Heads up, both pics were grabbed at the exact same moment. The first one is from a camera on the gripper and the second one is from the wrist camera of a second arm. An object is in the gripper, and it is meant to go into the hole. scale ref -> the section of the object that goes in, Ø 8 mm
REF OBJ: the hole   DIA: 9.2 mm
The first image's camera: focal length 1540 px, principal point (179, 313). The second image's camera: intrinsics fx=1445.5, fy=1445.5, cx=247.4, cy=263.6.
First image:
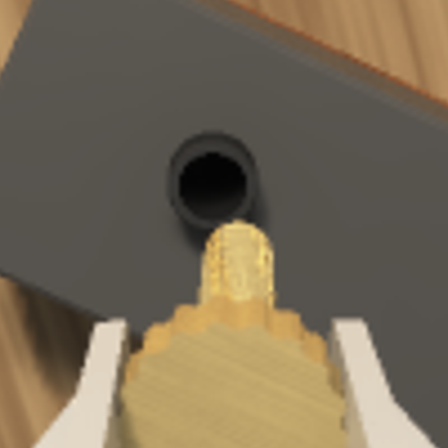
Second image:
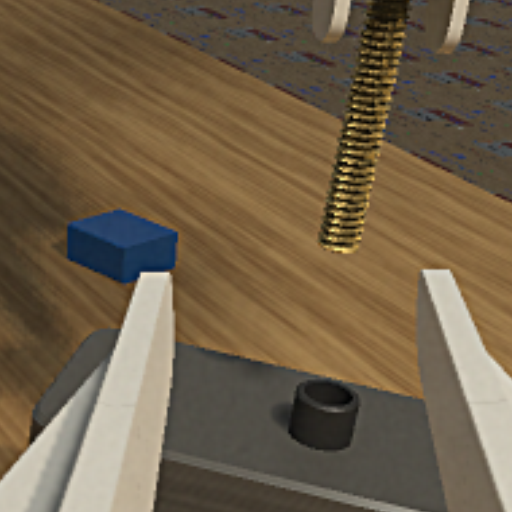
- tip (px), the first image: (238, 254)
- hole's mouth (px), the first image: (212, 186)
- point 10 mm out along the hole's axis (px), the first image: (213, 200)
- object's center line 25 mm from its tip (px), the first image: (236, 319)
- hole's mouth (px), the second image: (328, 393)
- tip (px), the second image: (337, 246)
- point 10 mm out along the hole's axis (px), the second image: (338, 346)
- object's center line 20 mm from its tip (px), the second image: (359, 141)
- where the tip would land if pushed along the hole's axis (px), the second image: (309, 385)
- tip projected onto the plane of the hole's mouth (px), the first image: (234, 208)

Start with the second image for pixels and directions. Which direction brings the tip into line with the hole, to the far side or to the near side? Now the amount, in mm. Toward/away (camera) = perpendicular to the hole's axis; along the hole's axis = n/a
1.6 mm to the near side

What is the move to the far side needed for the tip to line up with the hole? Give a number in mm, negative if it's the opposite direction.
-1.6

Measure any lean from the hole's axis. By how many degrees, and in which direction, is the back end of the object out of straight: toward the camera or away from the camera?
3°, away from the camera

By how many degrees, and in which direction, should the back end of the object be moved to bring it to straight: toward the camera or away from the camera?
3°, toward the camera
